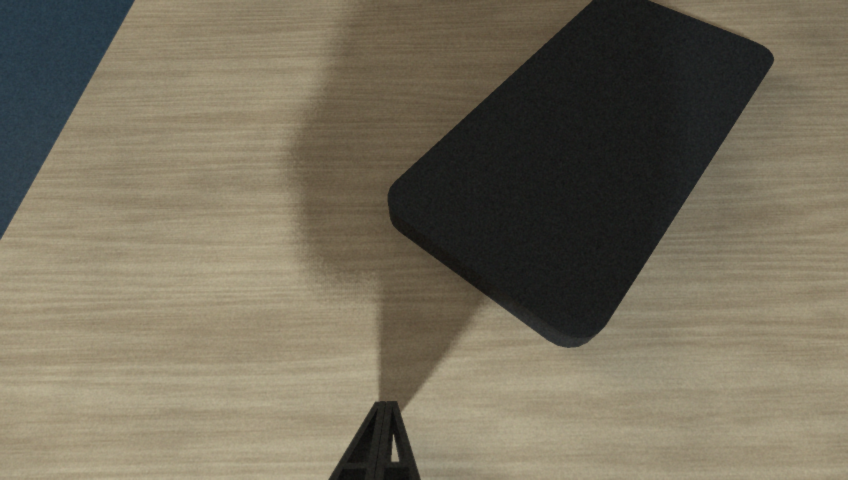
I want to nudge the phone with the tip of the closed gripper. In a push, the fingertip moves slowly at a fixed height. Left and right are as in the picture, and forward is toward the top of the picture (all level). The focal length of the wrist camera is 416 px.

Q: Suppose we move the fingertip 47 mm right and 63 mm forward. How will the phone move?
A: It slides along with almost no turn.

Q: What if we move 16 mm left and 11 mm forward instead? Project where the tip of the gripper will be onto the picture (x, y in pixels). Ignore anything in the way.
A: (329, 372)

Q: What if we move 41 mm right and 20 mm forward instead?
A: (533, 337)

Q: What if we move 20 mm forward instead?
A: (389, 337)
